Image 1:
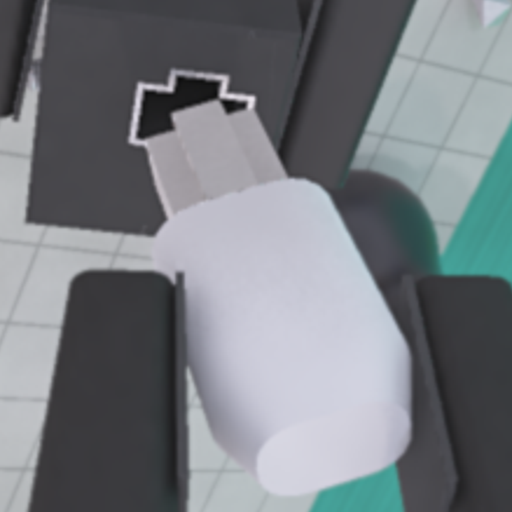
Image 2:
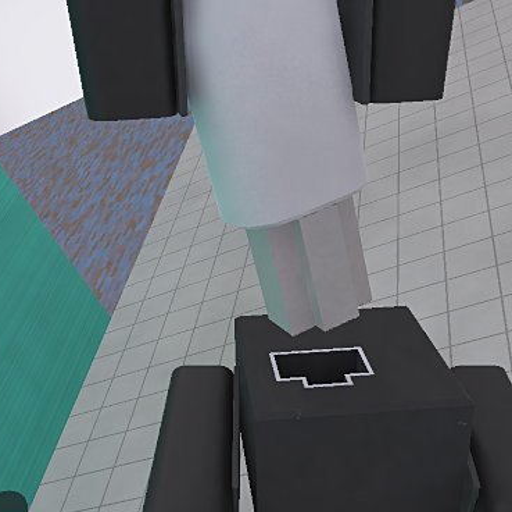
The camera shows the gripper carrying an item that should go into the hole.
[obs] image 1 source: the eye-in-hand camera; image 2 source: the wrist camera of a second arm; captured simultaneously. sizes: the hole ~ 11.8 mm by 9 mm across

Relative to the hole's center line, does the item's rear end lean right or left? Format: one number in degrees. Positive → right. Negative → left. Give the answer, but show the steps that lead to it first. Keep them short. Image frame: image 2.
Tip at (320, 311)
30 mm back along its center line: (266, 73)
If it were straight, that would be at (325, 64)
The difference has a component of 58.6 px left
At about 9.05 px/mm, that's 58.6 / 9.05 = 6.5 mm
Its rear end leans asin(6.5 / 30) = 13° that way, so its tip points right
Answer: -13
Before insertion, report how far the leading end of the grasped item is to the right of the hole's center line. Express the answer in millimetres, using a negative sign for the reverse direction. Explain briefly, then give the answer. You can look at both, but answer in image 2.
Tip at (320, 311), hole at (320, 363)
Gap along the axis ≈ 9.1 mm
Pushed straight in, it lands at (319, 373)
Its miss has a component of 0.8 px left
Scale that way ≈ 7.53 px/mm
Offset = 0.8 / 7.53 = 0.1 mm
Answer: -0.1
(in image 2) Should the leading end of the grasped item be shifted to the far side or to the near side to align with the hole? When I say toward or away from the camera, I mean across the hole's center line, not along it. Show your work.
Image 2: tip at (320, 311), hole at (320, 363)
Image 1: tip at (203, 147), hole at (191, 120)
Let g be the gap along the axis, d the offset away from image 2's camera, and s the offset to the right in image 2
s ≈ -0.1 mm
In image 2 it looks 6.7 mm out along the axis: 0.88 g + 0.47 d = 6.7
In image 1 it looks 2.8 mm out along the axis: 0.55 g + 0.78 d - 0.31 s = 2.8
Solving: g = 9.2 mm, d = -2.9 mm
Answer: far side
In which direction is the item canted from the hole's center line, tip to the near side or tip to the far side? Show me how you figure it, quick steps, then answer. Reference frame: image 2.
If it were straight, the item would be seen about 65° from end-on
It's seen about 63° from end-on
Its rear end leans 65 - 63 = 2° to the near side, so its tip points to the far side
Answer: far side
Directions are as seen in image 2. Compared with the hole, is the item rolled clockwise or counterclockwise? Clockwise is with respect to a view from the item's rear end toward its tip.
counterclockwise
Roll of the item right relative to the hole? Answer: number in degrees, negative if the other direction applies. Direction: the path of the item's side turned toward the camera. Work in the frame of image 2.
+19
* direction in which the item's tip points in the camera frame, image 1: [-0.23, -0.60, 0.77]
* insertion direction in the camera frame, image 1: [-0.01, -0.59, 0.80]
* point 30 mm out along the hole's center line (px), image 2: (324, 140)
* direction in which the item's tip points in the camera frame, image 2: [0.24, 0.86, 0.45]
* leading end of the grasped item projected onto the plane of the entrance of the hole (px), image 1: (200, 100)
